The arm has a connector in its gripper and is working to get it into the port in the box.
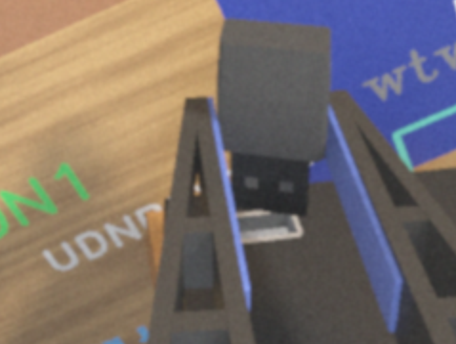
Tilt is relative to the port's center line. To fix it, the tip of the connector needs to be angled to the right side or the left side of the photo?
It needs to be angled to the left side.

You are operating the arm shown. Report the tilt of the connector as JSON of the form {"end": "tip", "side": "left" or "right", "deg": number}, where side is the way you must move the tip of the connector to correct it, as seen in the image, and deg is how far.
{"end": "tip", "side": "left", "deg": 2}

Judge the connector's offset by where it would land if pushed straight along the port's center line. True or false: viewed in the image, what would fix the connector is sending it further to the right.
False

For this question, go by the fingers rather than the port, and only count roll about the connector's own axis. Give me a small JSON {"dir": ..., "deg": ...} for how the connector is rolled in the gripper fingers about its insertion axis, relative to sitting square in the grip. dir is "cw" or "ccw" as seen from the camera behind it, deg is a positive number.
{"dir": "cw", "deg": 15}

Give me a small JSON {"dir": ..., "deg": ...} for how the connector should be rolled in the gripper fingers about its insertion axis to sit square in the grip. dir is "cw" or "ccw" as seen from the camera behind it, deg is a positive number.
{"dir": "ccw", "deg": 15}

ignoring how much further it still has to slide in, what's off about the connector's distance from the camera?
it's too close

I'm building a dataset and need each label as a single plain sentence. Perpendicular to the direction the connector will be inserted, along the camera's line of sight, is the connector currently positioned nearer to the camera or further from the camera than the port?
It is positioned nearer to the camera.

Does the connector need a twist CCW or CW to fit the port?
It needs a 20° twist CCW.

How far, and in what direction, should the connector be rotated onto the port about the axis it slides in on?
20 degrees counterclockwise

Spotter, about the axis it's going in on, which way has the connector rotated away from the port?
Clockwise

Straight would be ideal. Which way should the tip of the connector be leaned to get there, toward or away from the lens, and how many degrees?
Away from the lens, 2°
